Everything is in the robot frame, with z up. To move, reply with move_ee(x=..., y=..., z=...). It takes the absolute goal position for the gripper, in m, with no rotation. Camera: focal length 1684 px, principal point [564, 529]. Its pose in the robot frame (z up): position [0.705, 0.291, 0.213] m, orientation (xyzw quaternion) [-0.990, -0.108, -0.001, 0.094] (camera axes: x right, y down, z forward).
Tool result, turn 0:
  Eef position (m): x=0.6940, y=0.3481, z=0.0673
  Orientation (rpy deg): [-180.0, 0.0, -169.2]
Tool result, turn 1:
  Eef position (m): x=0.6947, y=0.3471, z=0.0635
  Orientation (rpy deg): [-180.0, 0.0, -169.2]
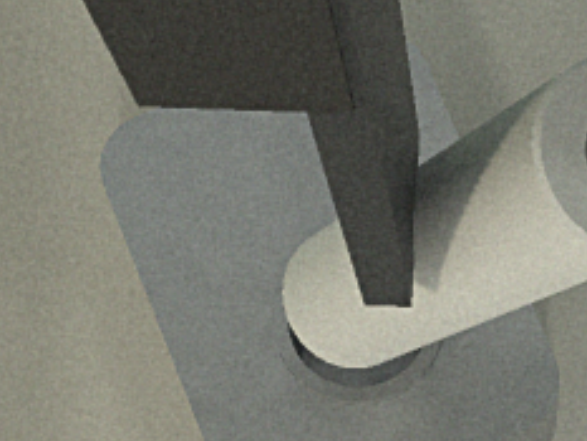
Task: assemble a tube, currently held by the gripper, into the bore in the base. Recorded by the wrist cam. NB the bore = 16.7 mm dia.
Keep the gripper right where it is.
move_ee(x=0.6947, y=0.3471, z=0.0635)
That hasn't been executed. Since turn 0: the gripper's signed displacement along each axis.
x=0.0007, y=-0.0010, z=-0.0038
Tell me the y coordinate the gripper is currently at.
0.3471
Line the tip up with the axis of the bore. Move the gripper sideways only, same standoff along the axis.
move_ee(x=0.6948, y=0.3470, z=0.0635)
